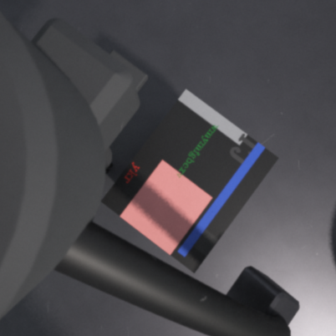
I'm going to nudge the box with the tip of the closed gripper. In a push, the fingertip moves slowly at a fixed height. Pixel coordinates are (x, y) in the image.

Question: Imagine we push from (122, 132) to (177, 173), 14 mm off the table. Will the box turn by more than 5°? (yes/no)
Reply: no
